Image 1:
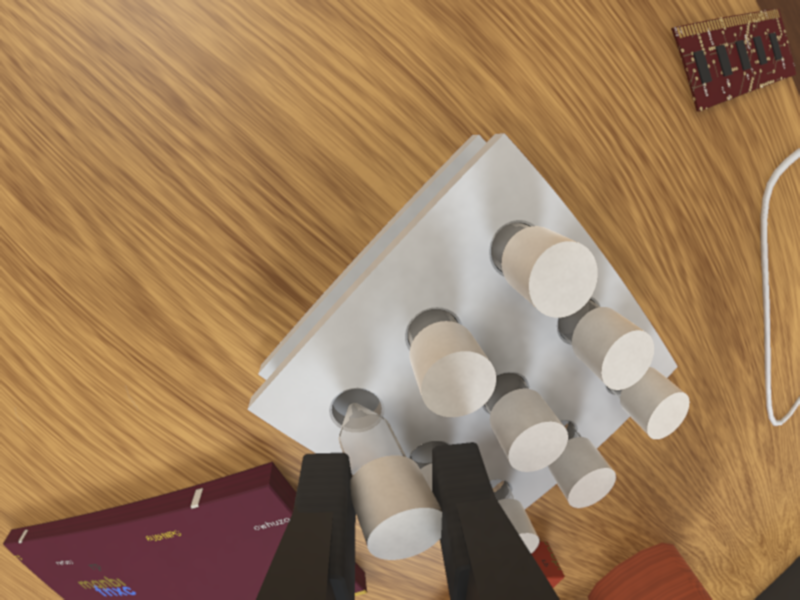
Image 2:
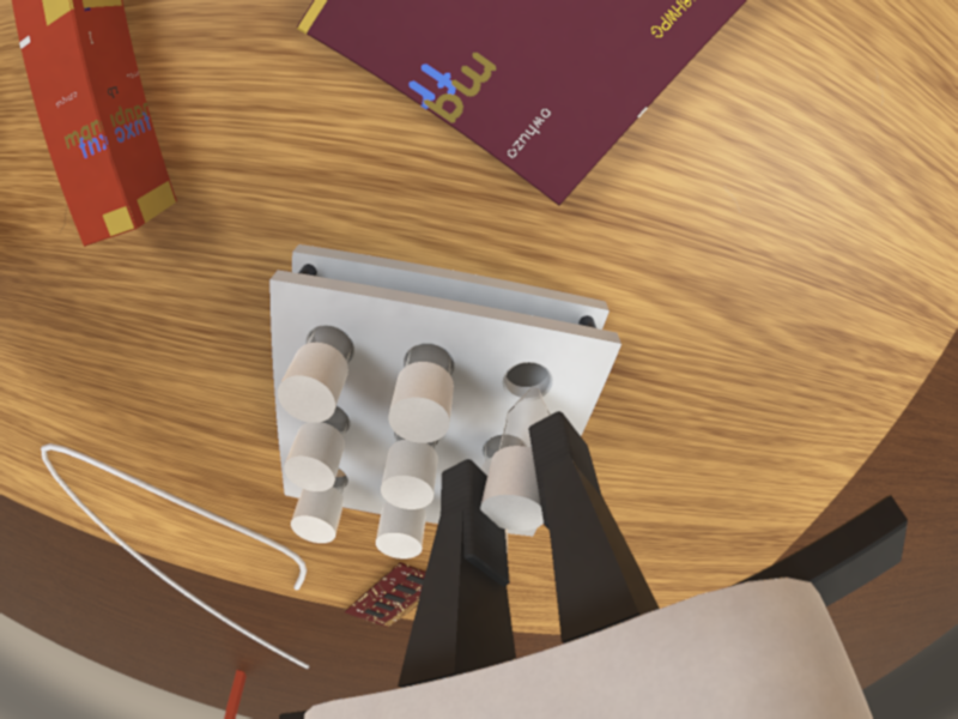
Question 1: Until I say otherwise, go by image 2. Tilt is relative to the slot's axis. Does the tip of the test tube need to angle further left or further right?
Further left
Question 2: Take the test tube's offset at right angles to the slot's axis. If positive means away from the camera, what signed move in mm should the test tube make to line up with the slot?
-1.9 mm
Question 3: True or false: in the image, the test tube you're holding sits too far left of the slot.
False
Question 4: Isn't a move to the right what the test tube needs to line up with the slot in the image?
No
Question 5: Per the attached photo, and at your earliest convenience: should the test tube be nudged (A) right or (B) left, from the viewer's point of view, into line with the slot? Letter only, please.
B
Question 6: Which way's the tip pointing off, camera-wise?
Toward the camera.
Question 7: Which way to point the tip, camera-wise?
Away from the camera.
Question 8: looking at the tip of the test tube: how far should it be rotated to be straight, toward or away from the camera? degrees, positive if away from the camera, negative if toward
+3°
